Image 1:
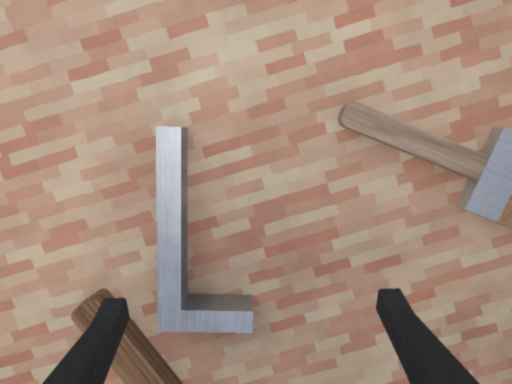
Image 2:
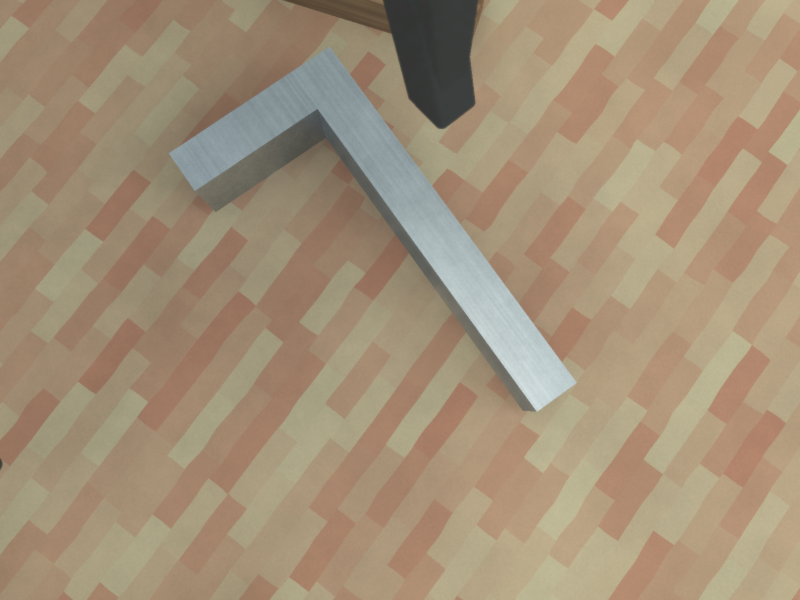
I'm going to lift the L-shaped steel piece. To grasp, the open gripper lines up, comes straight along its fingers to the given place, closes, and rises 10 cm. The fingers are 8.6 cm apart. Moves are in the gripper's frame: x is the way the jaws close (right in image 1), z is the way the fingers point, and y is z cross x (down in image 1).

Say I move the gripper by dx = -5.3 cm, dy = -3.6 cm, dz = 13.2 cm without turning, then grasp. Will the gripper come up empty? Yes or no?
Yes

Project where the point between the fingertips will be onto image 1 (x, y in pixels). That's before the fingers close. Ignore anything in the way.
(162, 119)

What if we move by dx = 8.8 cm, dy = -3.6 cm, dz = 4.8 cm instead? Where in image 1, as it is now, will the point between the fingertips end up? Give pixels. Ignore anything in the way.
(455, 155)

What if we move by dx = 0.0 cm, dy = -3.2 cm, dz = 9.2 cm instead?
(248, 140)

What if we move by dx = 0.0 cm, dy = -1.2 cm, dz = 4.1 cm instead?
(250, 217)

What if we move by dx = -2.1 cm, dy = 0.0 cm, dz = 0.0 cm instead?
(192, 305)
